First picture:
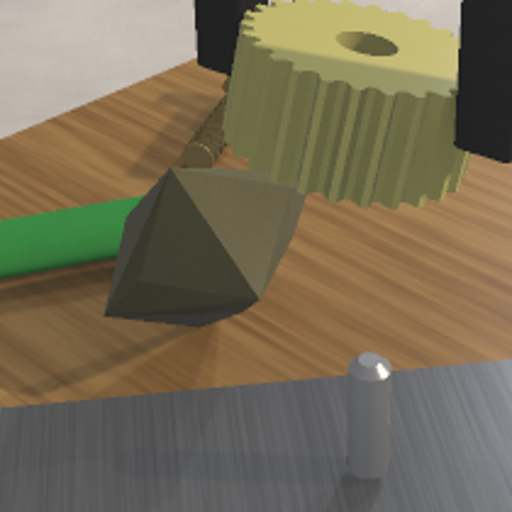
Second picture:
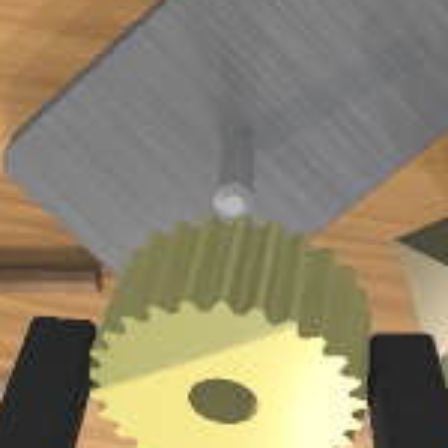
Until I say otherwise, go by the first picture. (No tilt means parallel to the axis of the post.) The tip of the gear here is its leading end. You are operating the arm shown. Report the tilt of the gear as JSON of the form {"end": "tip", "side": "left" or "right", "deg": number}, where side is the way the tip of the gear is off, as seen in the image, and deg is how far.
{"end": "tip", "side": "left", "deg": 11}
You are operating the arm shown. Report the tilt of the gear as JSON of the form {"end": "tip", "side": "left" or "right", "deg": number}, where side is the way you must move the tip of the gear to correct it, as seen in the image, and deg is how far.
{"end": "tip", "side": "right", "deg": 11}
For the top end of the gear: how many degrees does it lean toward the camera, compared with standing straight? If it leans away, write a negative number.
-4°
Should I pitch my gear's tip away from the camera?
Yes.
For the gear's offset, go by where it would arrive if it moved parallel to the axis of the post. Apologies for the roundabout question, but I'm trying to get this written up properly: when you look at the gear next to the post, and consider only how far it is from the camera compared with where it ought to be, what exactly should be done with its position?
Move it farther from the camera
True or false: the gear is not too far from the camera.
True
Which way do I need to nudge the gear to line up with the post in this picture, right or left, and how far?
Right, 5.3 mm
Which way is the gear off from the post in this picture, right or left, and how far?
Left, 5.3 mm
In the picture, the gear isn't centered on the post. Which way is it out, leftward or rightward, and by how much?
Leftward, 5.3 mm
